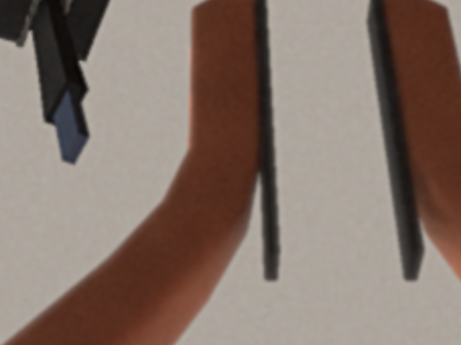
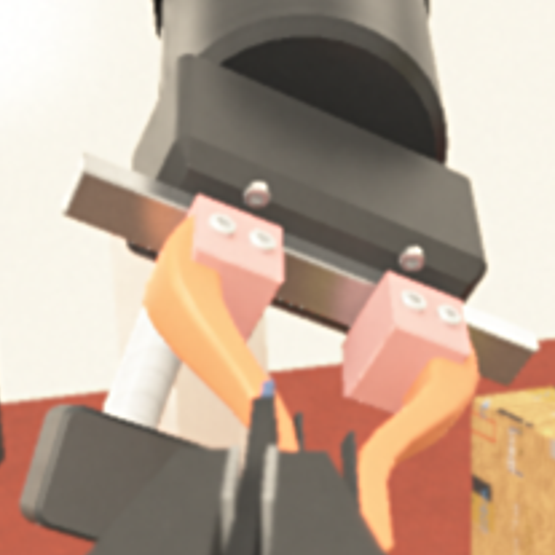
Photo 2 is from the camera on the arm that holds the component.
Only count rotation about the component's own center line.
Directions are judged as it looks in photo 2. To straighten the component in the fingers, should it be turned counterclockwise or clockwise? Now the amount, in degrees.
6° clockwise
